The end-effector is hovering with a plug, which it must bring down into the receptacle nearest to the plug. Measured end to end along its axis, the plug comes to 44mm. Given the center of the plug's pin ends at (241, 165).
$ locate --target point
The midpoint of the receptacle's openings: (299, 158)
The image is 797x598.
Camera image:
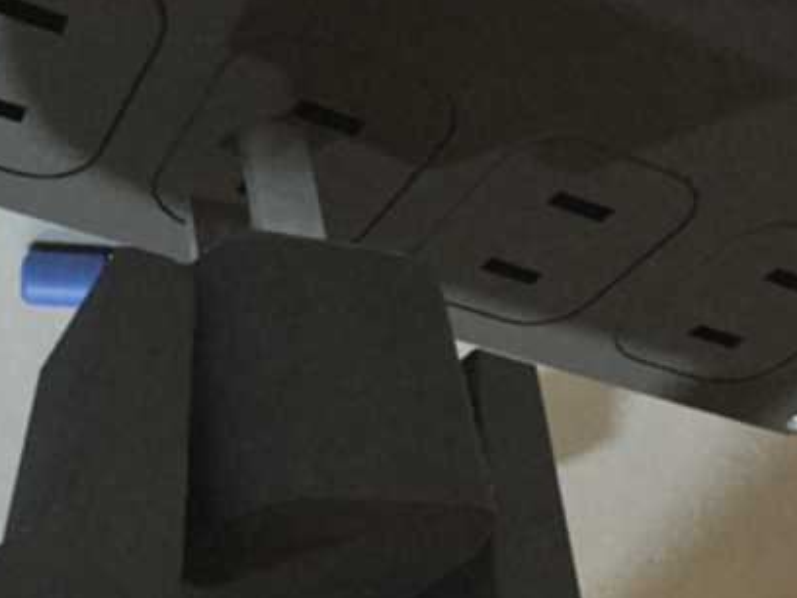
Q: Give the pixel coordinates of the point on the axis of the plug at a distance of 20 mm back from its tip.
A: (271, 344)
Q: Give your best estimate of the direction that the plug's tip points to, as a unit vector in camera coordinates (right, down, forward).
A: [-0.15, -0.89, 0.44]
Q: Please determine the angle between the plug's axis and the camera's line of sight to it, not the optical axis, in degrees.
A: 53 degrees
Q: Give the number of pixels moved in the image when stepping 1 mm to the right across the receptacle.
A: 9.9
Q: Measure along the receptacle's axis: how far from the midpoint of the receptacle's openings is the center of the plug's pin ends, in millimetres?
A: 4.3 mm
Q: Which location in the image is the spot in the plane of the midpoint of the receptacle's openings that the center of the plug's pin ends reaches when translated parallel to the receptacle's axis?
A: (241, 131)
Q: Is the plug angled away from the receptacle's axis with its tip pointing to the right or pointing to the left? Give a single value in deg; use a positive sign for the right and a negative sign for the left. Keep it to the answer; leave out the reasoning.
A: -9
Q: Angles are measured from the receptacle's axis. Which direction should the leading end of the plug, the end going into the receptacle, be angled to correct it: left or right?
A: right
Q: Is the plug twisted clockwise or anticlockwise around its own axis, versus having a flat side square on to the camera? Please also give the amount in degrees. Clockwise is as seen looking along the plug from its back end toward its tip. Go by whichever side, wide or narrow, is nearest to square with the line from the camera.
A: clockwise, 31 degrees
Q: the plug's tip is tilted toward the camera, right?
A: yes
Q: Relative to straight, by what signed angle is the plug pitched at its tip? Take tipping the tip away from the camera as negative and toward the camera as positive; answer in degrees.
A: +4°
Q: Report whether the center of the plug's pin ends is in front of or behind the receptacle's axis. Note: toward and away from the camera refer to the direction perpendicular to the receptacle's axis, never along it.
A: in front
